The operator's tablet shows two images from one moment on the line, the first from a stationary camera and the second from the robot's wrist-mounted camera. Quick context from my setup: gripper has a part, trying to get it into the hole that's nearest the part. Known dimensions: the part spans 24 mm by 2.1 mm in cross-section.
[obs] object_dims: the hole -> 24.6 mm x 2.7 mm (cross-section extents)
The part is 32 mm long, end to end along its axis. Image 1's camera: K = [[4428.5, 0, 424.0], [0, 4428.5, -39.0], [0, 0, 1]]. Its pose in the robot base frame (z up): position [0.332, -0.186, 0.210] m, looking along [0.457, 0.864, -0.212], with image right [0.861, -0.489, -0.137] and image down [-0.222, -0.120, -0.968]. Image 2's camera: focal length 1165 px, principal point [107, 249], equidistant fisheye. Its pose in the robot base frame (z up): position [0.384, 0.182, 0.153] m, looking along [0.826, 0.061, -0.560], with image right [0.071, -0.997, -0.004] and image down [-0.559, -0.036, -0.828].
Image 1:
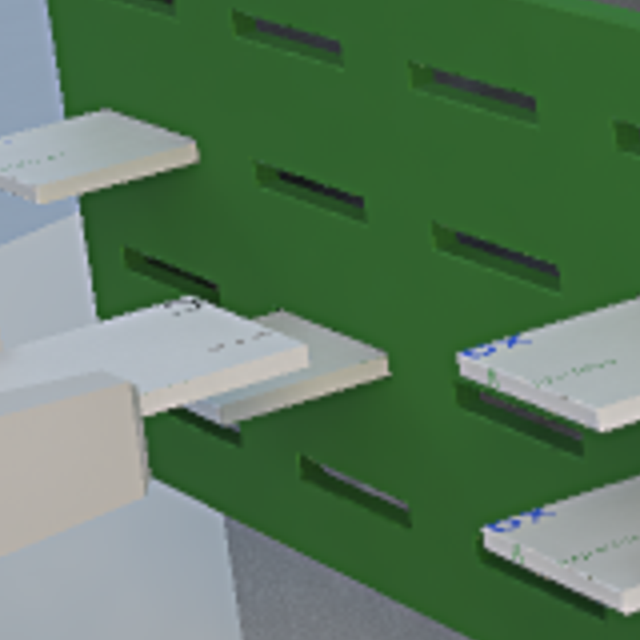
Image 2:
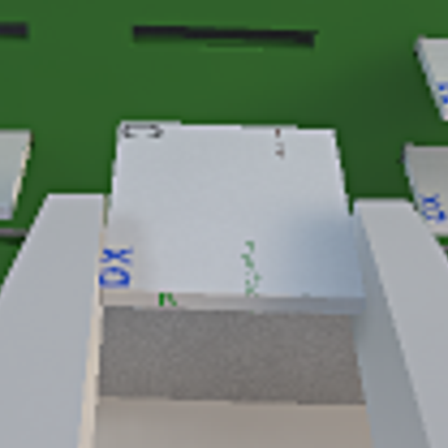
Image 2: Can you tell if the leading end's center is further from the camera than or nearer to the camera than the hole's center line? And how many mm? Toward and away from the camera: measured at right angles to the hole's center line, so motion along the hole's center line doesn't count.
0.0 mm
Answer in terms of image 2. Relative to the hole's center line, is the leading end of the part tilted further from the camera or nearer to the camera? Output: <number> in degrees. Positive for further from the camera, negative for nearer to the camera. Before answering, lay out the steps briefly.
If it were straight, the part would be seen about 28° from end-on
It's seen about 28° from end-on
Its rear end leans 28 - 28 = 0°
=> 0
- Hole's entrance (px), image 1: [493, 258]
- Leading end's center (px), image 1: [250, 329]
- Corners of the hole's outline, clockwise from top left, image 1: [428, 222], [557, 267], [560, 295], [432, 249]
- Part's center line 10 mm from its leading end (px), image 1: [155, 357]
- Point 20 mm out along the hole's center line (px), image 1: [312, 311]
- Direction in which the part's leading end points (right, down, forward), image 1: [0.86, -0.22, 0.46]
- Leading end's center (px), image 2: [226, 132]
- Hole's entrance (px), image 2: [223, 38]
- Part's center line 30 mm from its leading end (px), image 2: [231, 289]
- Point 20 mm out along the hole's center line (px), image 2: [225, 106]
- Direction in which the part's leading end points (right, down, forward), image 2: [0.07, -0.56, 0.83]
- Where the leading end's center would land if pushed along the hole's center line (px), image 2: [222, 38]
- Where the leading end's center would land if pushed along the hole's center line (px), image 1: [493, 257]
